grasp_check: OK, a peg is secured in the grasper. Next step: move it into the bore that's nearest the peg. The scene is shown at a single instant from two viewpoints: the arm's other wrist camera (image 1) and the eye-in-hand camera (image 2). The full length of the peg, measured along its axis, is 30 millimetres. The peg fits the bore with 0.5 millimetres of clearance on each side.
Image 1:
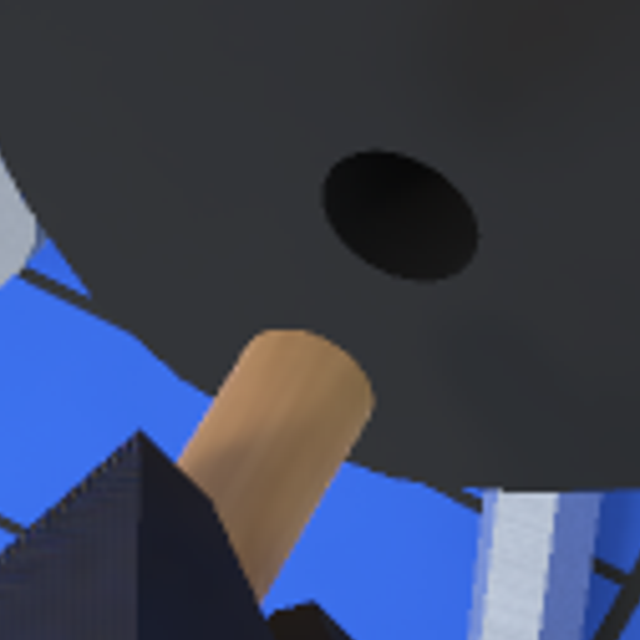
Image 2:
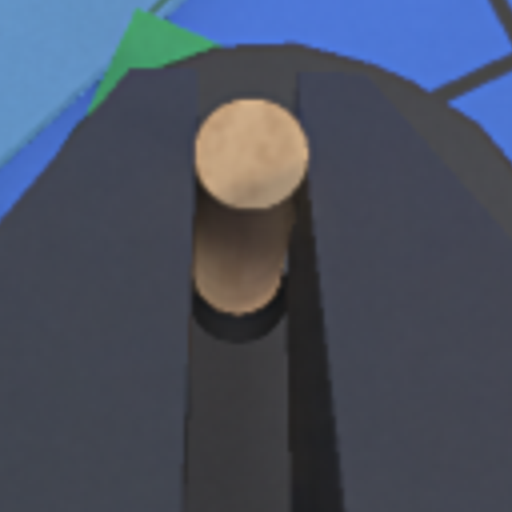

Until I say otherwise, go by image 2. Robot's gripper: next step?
It's lined up and straight, so push it straight in.
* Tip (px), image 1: (307, 382)
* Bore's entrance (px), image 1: (399, 217)
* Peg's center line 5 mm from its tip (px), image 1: (244, 489)
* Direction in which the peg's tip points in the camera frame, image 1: [0.44, -0.70, 0.56]
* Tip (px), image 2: (237, 269)
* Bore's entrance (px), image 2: (238, 293)
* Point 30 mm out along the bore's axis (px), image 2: (250, 188)
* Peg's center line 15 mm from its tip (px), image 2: (243, 218)
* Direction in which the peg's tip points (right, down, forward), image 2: [0.01, 0.19, 0.98]
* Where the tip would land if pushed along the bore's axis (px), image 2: (234, 293)
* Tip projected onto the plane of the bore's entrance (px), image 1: (403, 220)
